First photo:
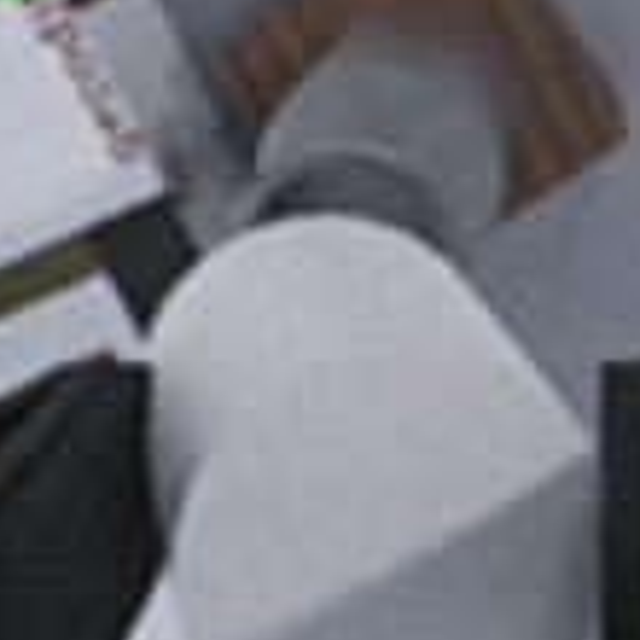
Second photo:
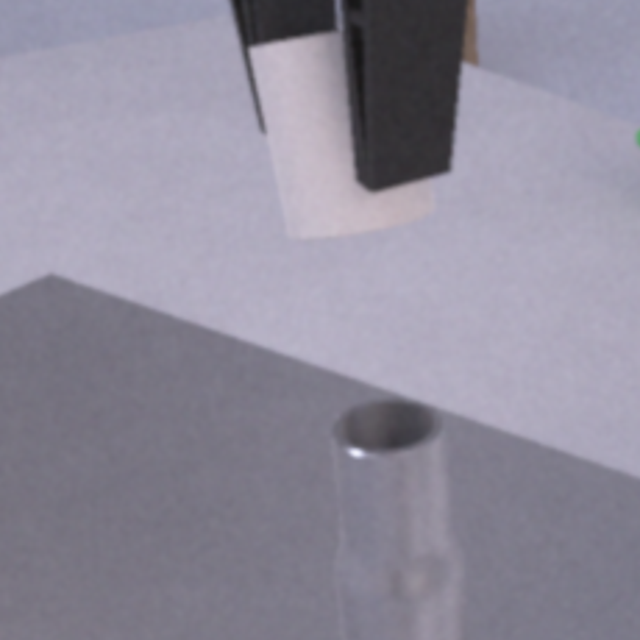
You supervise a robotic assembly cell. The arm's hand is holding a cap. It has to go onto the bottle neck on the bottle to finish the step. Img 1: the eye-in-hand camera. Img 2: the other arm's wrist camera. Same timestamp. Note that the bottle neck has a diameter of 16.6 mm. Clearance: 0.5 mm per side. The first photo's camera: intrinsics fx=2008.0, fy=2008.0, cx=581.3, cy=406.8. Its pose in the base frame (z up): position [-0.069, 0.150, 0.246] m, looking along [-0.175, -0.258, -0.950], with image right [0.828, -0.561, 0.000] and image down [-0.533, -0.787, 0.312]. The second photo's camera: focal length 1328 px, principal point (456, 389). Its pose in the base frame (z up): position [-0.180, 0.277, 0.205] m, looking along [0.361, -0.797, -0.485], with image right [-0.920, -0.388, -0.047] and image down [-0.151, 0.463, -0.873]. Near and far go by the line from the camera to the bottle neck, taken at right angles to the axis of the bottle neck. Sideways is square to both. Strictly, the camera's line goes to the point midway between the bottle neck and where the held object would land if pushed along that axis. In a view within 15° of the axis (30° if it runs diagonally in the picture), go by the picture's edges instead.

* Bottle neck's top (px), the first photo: (343, 259)
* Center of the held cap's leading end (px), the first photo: (321, 390)
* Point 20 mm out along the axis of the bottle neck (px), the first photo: (306, 339)
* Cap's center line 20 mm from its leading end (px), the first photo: (382, 521)
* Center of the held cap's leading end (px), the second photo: (362, 223)
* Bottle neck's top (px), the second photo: (387, 425)
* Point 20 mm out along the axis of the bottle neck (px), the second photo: (377, 299)
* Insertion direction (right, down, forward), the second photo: [0.05, 0.87, 0.49]
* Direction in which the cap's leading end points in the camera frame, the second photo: [0.17, 0.95, 0.27]
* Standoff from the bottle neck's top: 31 mm
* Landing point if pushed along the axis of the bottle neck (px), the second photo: (379, 419)
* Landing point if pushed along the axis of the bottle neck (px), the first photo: (374, 258)
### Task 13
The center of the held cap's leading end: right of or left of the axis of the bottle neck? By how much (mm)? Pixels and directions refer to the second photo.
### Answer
Left, 1 mm
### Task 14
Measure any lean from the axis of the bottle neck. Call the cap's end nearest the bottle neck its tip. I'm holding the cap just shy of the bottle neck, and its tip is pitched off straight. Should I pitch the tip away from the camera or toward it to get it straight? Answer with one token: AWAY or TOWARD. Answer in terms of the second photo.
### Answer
AWAY
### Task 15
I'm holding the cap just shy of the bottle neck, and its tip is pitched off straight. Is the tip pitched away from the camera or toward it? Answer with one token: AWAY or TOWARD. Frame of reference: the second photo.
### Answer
TOWARD
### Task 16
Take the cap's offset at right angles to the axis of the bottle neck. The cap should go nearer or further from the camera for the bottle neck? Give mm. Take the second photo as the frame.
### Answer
Nearer, 2 mm.
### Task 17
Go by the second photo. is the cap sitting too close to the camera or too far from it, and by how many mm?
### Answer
too far from the camera, 2 mm
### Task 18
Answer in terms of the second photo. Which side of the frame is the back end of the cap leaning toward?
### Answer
Left
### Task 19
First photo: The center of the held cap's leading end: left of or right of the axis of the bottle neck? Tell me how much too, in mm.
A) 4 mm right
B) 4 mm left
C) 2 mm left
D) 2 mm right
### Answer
D
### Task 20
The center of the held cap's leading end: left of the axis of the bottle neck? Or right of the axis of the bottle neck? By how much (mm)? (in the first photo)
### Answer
Right, 2 mm
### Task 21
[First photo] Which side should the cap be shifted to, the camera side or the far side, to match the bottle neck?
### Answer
The far side, 1 mm.
